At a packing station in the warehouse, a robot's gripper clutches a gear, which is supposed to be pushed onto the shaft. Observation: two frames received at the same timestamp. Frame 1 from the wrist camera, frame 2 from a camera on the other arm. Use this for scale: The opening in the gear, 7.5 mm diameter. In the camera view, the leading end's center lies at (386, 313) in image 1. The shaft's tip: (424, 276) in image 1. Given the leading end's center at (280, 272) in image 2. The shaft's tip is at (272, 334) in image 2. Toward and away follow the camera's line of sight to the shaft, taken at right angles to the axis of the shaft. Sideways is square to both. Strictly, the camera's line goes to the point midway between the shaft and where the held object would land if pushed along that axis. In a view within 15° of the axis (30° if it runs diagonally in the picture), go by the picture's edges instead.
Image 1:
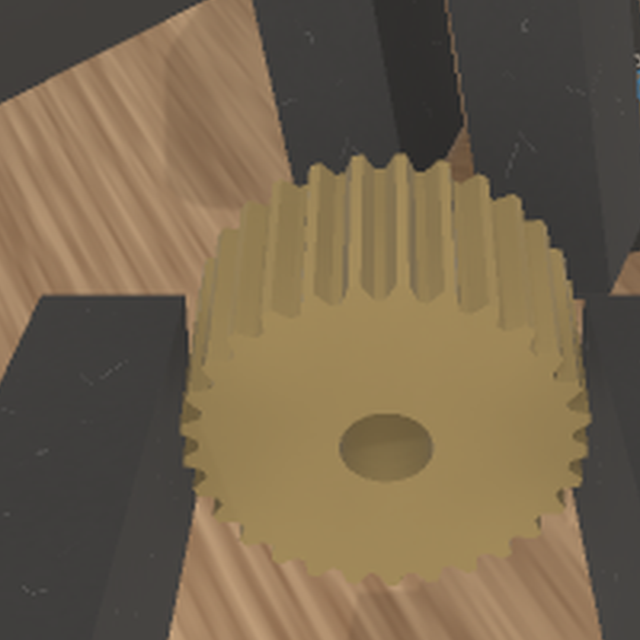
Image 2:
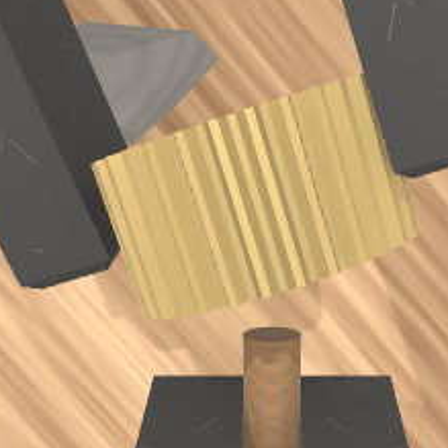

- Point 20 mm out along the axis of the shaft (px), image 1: (354, 412)
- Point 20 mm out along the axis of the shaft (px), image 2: (272, 157)
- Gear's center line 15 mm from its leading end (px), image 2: (240, 139)
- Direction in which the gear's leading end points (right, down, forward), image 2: [0.30, 0.91, 0.30]
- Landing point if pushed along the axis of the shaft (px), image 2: (280, 336)
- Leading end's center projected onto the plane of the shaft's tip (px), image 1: (411, 265)
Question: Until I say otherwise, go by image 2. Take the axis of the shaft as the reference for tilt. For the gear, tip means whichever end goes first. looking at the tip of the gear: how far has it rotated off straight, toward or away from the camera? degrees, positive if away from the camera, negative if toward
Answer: -5°
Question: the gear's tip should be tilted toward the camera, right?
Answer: no
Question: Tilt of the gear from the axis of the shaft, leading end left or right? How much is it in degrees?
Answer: Right, 17°
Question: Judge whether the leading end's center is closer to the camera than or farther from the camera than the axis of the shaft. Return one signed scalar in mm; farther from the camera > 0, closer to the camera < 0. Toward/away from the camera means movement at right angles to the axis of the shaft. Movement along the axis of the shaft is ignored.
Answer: -1.2
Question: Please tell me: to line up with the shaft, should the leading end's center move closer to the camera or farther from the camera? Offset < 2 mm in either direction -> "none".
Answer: none
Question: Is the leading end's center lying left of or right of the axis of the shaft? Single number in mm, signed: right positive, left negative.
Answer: 1.0
